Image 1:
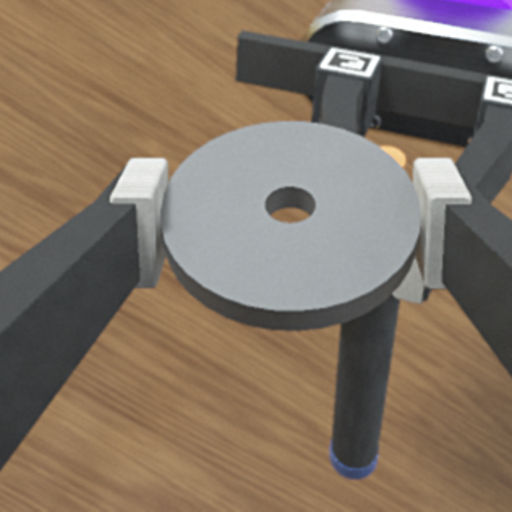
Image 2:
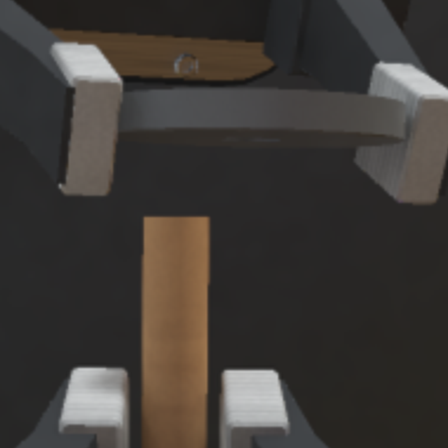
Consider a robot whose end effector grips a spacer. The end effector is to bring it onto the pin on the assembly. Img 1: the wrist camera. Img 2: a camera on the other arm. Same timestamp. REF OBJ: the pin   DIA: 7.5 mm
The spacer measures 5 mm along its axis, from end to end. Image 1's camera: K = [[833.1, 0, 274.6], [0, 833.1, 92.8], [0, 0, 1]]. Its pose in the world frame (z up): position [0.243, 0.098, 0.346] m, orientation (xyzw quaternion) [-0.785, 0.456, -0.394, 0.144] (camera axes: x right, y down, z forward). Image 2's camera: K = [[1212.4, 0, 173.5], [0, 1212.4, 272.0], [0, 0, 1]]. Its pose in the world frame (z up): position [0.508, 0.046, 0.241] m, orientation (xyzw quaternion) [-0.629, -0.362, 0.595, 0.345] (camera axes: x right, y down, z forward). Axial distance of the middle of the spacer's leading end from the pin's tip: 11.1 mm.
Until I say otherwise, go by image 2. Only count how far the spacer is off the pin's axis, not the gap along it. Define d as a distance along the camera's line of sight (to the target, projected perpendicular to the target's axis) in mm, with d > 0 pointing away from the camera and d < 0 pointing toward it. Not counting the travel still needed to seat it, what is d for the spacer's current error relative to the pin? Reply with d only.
33

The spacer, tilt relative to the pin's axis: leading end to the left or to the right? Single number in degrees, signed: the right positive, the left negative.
-1

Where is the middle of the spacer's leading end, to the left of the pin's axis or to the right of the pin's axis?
right

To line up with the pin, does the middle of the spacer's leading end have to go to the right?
no

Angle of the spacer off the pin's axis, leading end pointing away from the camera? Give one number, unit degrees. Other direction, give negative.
+1

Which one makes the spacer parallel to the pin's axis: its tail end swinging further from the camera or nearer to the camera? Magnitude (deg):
further, 1 deg
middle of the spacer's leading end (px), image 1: (290, 226)
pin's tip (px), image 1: (386, 158)
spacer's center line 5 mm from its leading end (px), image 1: (290, 205)
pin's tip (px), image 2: (176, 216)
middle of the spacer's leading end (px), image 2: (251, 139)
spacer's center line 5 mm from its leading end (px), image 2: (252, 104)
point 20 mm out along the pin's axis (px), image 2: (177, 41)
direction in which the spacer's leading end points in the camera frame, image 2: [-0.02, 1.00, 0.05]
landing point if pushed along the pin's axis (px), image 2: (250, 217)
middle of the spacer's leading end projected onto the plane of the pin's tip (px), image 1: (289, 268)
